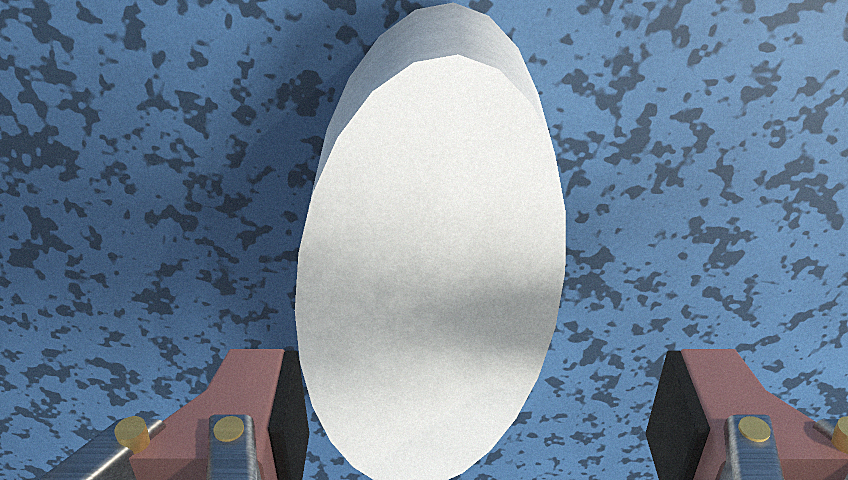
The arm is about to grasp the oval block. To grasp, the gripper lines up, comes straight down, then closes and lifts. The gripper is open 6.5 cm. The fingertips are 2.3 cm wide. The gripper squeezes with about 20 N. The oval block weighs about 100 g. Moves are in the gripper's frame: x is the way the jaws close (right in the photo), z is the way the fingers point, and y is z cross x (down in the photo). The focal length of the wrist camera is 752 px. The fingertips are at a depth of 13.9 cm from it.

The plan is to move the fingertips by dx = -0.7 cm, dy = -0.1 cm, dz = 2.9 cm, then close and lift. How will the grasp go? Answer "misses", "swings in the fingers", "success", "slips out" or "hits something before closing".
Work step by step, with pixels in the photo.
Open fingertips: (288, 288) and (590, 288)
Their height above the table: 1.4 cm
Way in: clear.
The fingers overlap it by 1.1 cm from their tips.
Width at the pads: 5.3 cm
Once gripped, the pads press on it head-on.
Weight: about 100 g
Center of mass: (426, 281), 0.1 cm horizontally from the middle of where it's gripped
The pads can hold that.
Answer: success

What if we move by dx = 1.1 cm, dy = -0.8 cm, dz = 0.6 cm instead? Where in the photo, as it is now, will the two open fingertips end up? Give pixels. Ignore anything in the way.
(365, 337) and (715, 337)

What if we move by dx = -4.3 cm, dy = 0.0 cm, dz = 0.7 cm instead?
(86, 366) and (423, 366)
